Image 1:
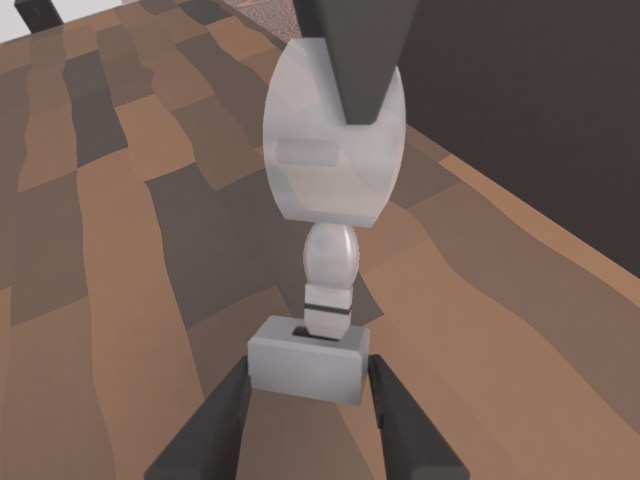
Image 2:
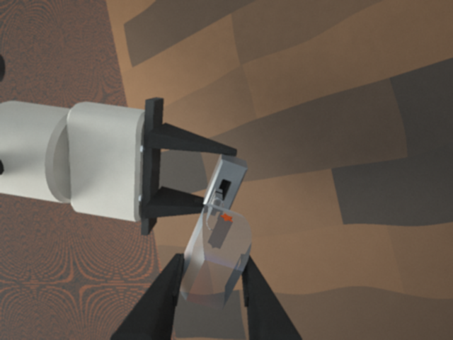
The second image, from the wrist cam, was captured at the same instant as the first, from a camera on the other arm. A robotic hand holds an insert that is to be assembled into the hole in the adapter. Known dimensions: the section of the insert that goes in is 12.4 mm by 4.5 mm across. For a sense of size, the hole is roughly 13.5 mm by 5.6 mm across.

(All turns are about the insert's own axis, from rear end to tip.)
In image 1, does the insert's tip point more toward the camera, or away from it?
Away
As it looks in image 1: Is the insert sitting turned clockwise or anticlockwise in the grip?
Clockwise
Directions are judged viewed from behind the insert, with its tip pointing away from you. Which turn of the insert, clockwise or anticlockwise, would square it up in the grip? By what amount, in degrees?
Anticlockwise, 21 degrees
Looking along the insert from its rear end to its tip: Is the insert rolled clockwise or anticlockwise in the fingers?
Clockwise
